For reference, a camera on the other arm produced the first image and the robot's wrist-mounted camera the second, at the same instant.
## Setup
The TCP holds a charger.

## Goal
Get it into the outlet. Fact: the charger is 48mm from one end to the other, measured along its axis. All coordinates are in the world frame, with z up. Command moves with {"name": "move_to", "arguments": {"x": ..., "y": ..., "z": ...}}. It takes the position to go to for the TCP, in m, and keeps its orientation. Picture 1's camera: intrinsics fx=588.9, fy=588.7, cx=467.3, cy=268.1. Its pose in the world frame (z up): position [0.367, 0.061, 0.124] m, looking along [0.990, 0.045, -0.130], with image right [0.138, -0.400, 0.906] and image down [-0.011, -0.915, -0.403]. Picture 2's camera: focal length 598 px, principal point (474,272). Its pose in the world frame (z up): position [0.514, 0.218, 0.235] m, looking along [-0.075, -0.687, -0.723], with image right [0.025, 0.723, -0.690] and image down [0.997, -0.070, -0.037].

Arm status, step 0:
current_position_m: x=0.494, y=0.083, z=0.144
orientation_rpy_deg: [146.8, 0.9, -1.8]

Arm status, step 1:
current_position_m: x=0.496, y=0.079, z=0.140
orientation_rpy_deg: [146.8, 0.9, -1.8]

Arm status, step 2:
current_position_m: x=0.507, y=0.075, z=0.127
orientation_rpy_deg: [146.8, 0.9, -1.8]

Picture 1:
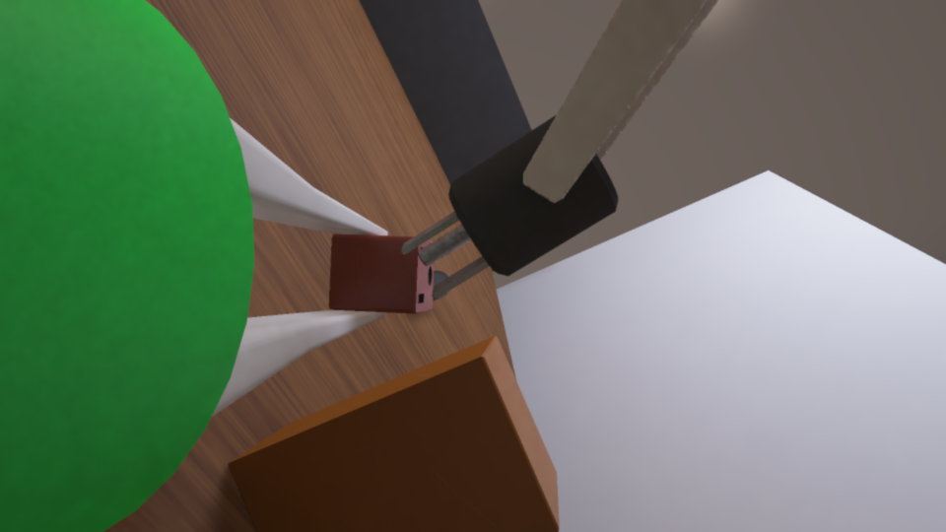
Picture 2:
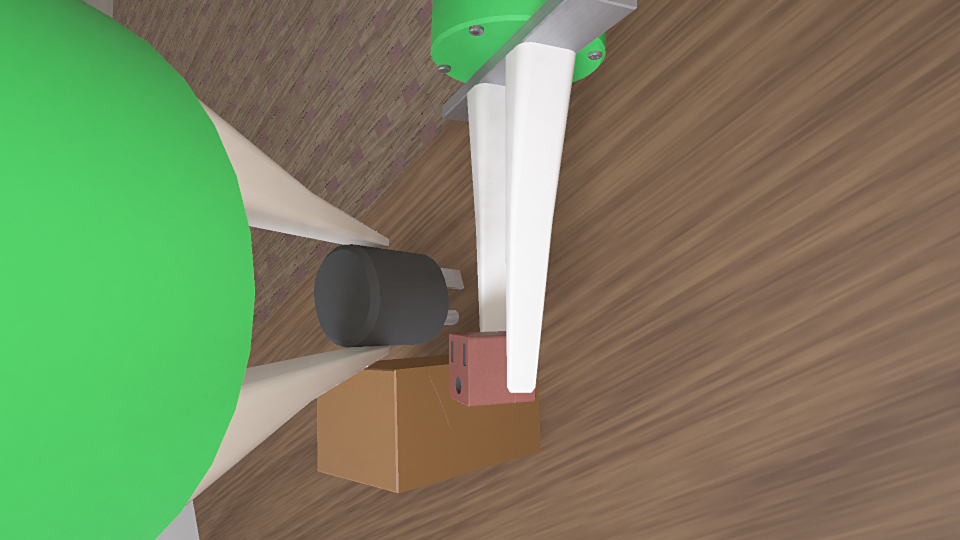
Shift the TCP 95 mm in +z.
{"name": "move_to", "arguments": {"x": 0.507, "y": 0.075, "z": 0.222}}

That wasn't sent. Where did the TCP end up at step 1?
x=0.496, y=0.079, z=0.140
